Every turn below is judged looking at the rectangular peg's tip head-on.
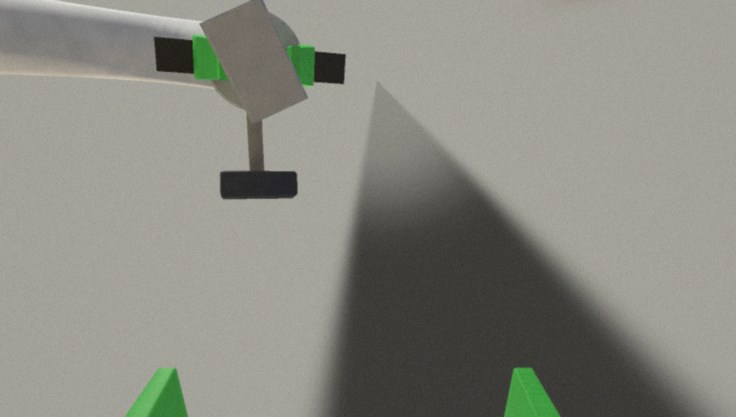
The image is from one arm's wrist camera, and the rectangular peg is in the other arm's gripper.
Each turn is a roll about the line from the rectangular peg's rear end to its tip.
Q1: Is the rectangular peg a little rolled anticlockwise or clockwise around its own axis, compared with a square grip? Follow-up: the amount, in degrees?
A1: anticlockwise, 27.7 degrees
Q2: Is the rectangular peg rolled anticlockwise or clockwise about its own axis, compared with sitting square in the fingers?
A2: anticlockwise
